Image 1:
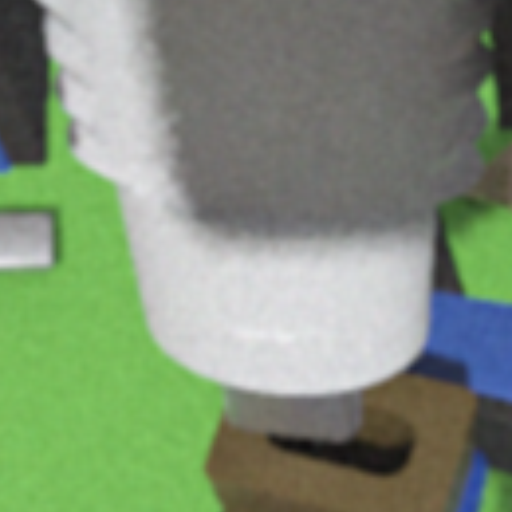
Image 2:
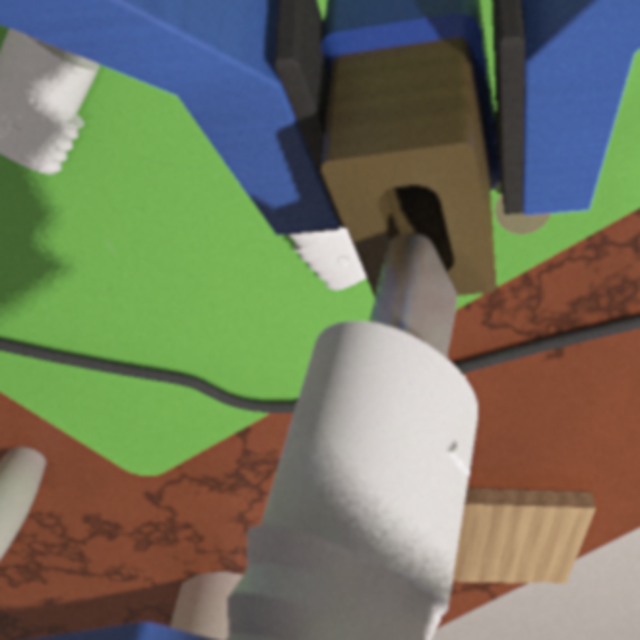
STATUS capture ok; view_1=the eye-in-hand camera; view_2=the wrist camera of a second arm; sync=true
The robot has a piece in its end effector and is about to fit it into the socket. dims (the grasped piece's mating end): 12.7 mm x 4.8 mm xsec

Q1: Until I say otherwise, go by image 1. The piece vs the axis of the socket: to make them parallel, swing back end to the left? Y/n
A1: yes
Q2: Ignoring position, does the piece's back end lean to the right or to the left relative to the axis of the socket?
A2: right
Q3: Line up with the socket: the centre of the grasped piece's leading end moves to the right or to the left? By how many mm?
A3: right, 4 mm
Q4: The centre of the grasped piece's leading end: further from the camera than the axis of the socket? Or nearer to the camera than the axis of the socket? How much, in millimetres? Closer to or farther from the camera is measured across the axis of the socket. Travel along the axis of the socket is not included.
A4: further, 2 mm
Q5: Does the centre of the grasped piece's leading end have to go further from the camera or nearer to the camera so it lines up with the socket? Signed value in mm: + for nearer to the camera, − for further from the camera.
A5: 2
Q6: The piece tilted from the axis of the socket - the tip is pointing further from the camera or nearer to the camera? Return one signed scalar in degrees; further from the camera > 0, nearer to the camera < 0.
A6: -9
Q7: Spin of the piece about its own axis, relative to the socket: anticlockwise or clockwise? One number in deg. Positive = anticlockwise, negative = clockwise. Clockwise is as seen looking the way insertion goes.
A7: 9
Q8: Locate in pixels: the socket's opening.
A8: (339, 432)
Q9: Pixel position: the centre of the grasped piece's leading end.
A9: (293, 414)
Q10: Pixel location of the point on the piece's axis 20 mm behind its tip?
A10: (283, 284)
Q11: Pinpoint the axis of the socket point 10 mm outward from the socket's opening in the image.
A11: (331, 390)
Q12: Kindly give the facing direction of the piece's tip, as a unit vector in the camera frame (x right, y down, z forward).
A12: [0.03, 0.47, 0.88]
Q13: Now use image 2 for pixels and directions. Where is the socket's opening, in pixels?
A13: (418, 234)
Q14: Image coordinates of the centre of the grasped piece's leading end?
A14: (425, 270)
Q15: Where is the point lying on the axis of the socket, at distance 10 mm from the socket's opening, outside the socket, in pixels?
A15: (418, 307)
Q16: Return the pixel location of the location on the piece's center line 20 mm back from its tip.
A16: (390, 425)
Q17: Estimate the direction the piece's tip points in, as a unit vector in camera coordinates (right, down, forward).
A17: [0.14, -0.86, 0.49]
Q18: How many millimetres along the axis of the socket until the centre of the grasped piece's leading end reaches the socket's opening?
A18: 1 mm
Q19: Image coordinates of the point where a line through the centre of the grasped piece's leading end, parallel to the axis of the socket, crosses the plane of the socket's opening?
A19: (425, 261)
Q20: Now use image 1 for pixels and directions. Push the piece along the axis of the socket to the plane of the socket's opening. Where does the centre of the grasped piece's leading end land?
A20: (295, 420)
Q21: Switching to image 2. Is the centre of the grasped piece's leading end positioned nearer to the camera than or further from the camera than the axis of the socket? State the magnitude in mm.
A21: further, 4 mm
